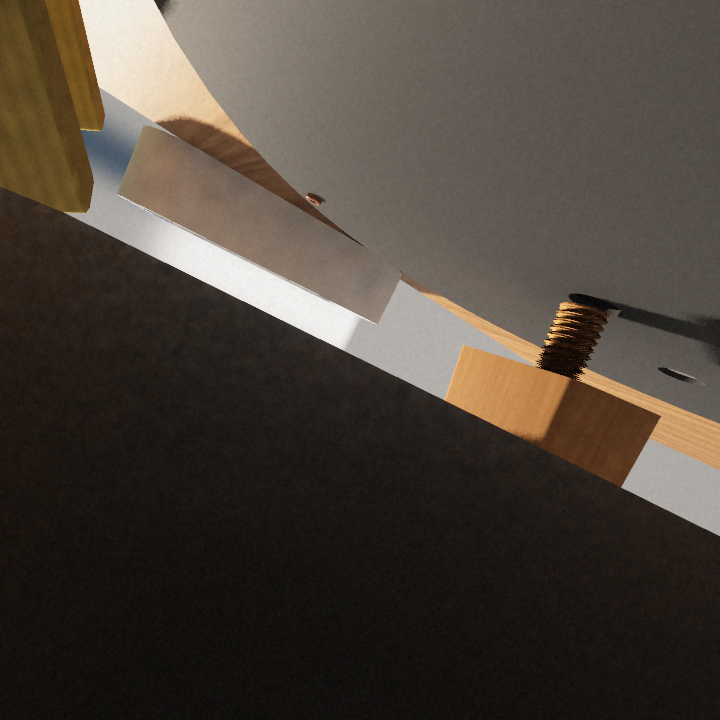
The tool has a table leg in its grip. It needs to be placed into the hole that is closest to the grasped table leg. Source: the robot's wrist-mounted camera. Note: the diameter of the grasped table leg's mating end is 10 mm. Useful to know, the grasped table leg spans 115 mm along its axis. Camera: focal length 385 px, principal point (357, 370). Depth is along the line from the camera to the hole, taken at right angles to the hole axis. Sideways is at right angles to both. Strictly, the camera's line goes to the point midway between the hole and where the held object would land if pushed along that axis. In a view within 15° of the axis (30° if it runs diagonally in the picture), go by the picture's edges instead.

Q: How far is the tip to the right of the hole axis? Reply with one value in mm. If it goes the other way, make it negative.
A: -1.3

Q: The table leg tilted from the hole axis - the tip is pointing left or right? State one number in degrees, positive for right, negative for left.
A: -5

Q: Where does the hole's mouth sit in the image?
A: (594, 305)

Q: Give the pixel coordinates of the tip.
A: (584, 309)

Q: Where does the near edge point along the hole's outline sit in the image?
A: (598, 298)

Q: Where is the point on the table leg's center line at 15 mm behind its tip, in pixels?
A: (555, 375)

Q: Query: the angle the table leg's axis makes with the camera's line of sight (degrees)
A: 78°

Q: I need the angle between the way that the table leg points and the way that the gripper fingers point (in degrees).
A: 91°

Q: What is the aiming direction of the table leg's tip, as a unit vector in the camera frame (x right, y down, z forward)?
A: [0.35, -0.93, -0.11]

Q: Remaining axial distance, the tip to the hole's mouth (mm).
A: 1.7 mm

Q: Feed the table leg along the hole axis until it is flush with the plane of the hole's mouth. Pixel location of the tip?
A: (588, 302)
